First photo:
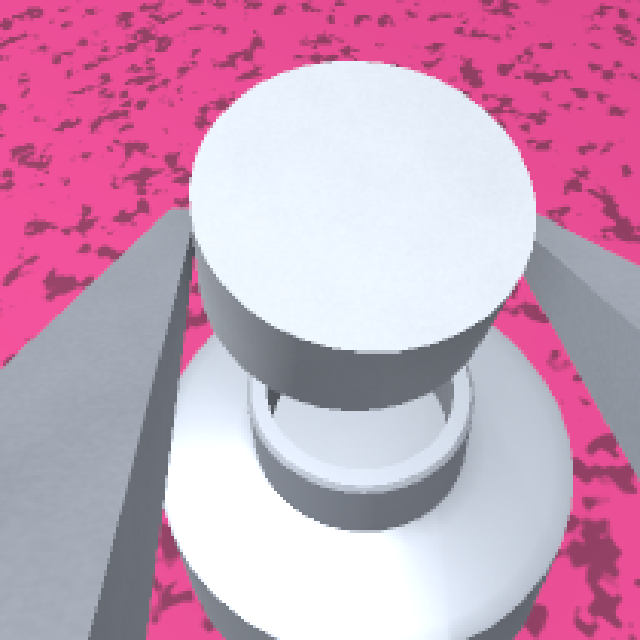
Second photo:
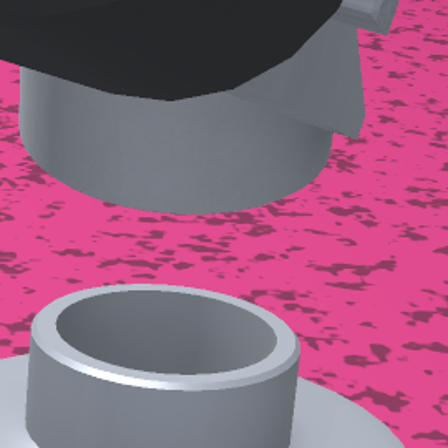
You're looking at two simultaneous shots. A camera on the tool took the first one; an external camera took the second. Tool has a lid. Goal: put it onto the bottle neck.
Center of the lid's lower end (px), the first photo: [345, 268]
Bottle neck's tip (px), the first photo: [358, 383]
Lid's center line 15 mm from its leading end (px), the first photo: [355, 222]
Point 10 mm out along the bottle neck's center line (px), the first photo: [358, 353]
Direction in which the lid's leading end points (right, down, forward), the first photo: [0.00, 0.52, 0.85]
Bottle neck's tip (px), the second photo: [166, 330]
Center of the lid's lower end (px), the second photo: [175, 132]
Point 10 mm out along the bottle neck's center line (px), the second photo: [171, 273]
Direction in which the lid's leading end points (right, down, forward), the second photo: [-0.08, 0.83, 0.55]
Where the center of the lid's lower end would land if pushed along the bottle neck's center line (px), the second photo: [159, 324]
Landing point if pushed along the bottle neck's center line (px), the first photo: [347, 377]
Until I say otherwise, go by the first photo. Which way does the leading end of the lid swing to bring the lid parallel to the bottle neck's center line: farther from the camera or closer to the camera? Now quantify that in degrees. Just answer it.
12° closer
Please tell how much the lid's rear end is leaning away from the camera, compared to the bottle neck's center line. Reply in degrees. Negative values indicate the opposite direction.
-12
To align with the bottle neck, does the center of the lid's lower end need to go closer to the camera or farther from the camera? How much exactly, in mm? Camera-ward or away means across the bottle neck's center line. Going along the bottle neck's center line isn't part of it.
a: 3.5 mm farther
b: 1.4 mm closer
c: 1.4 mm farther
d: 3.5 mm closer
b
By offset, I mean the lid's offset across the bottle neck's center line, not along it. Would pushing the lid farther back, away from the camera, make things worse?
Yes
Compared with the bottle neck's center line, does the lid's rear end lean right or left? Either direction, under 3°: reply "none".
Right
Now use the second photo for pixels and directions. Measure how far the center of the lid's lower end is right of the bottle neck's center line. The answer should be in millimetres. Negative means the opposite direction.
-1.3
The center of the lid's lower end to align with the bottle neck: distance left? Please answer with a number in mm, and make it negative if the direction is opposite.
-1.3
